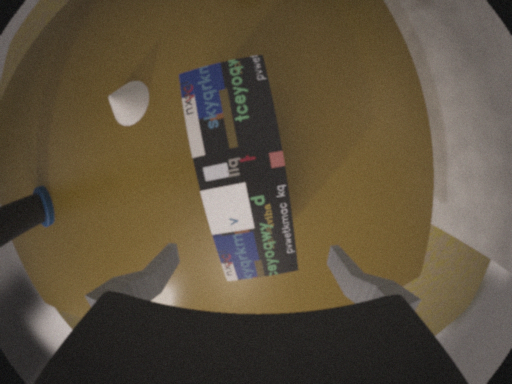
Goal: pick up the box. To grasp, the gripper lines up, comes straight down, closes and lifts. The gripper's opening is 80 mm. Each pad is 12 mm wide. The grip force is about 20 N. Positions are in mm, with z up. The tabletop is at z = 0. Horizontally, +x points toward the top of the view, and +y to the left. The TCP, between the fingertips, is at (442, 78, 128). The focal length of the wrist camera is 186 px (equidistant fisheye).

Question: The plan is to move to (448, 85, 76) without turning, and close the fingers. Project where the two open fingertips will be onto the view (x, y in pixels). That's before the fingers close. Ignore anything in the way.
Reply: (193, 209) and (297, 211)

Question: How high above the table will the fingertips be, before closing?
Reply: 76 mm

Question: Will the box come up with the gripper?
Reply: Yes.

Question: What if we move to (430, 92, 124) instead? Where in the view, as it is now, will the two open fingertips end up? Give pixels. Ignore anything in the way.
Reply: (164, 263) and (299, 269)

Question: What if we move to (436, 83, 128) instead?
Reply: (172, 261) and (318, 264)
